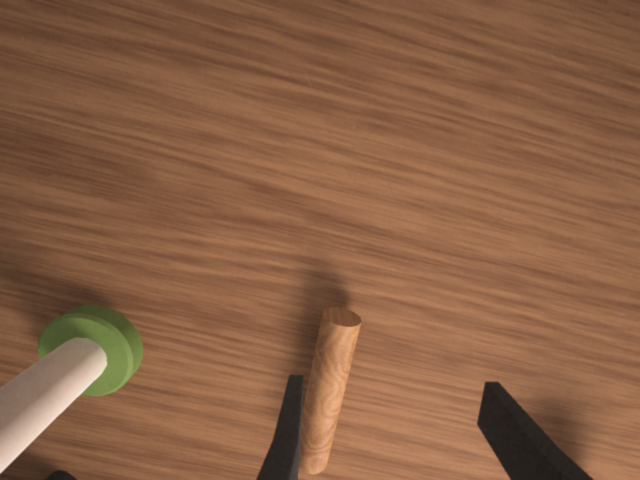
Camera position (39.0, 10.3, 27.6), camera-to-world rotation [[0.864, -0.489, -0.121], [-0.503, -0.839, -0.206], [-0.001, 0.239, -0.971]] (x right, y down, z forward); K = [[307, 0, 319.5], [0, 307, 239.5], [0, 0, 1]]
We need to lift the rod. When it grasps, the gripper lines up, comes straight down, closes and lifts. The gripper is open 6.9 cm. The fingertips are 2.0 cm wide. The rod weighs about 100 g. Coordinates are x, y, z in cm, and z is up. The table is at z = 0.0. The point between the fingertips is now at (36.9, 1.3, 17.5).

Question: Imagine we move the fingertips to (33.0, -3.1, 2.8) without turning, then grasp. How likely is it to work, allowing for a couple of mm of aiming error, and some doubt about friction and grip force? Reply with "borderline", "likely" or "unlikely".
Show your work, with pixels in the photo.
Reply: Open fingertips: (299, 331) and (376, 333)
Their height above the table: 2.8 cm
Way in: clear.
The fingers overlap it by 0.8 cm from their tips.
They meet a corner or a slope.
That's too steep for friction to hold.
Answer: unlikely
